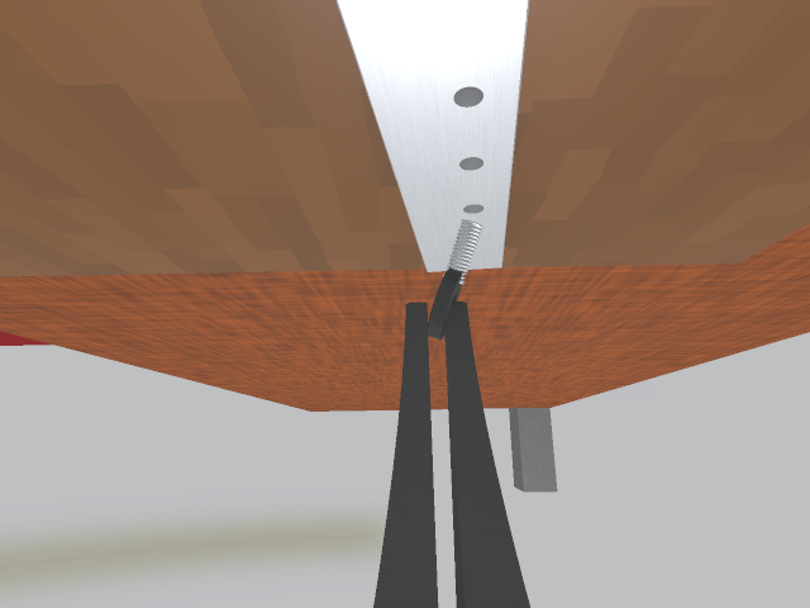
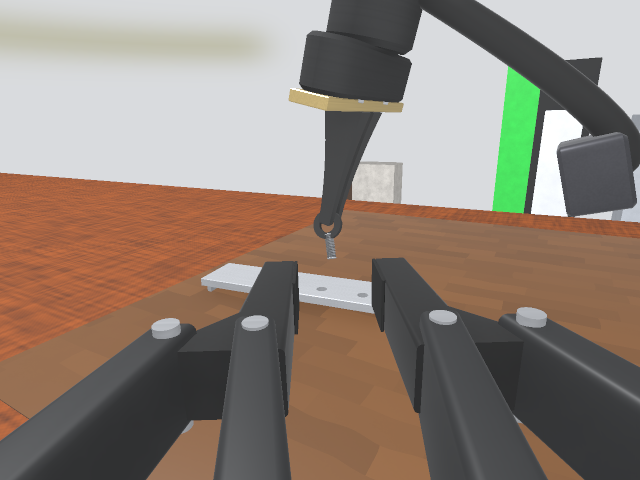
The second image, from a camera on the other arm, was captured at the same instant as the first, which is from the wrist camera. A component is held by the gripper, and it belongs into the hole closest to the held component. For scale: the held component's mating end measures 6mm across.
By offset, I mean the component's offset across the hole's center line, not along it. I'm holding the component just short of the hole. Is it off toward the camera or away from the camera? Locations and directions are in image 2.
It's off toward the camera.

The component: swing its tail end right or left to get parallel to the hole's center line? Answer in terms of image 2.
right

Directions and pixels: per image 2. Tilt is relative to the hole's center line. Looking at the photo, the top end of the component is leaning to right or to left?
left

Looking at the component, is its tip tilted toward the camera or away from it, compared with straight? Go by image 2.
toward

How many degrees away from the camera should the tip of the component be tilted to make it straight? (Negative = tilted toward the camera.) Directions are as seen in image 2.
26°

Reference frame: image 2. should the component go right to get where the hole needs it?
no
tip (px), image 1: (472, 223)
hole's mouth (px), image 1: (471, 164)
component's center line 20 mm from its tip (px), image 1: (447, 298)
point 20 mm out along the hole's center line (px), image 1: (475, 230)
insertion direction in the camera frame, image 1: [-0.01, -0.96, 0.27]
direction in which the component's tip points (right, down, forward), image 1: [0.31, -0.95, -0.05]
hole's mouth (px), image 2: (321, 288)
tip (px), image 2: (331, 258)
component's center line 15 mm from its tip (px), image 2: (329, 234)
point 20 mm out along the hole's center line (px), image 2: (321, 259)
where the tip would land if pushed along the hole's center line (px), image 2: (332, 290)
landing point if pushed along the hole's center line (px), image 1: (468, 149)

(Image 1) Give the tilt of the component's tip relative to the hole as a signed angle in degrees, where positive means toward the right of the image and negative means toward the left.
+21°

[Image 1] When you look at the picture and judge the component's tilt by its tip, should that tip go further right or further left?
The tip should go further left.
